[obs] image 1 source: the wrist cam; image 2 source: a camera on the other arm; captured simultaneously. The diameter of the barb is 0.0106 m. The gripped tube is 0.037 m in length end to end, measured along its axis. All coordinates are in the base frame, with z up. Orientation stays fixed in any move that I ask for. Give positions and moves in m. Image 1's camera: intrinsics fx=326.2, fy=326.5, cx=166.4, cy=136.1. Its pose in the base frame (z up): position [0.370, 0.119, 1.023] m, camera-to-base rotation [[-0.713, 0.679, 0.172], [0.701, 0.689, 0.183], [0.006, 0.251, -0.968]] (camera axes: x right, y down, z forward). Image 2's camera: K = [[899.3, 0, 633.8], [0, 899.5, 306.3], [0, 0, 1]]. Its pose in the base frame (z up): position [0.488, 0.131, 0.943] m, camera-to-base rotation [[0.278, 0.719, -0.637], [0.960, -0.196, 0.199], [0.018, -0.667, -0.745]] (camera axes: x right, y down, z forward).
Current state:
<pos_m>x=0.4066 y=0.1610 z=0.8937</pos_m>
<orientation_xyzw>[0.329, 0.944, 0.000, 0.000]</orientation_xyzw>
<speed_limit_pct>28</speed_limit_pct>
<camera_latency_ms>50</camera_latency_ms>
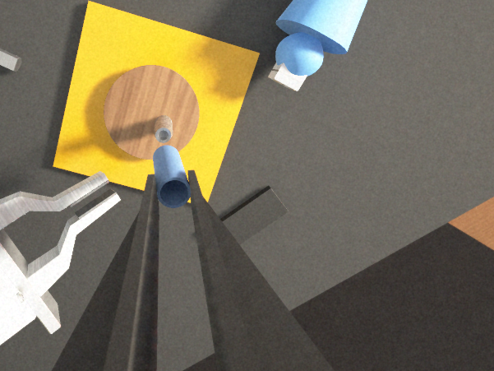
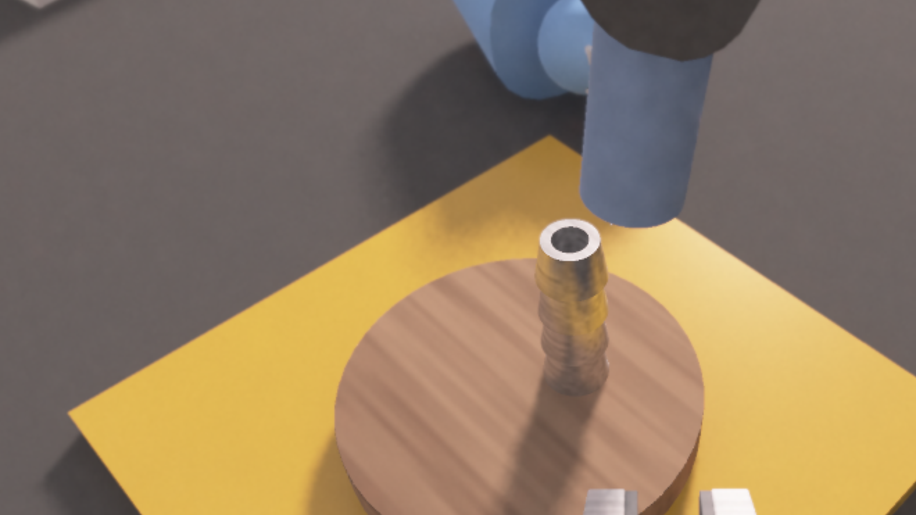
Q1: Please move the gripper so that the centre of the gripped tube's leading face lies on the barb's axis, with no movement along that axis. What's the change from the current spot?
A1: x=-0.0050 y=-0.0072 z=0.0000
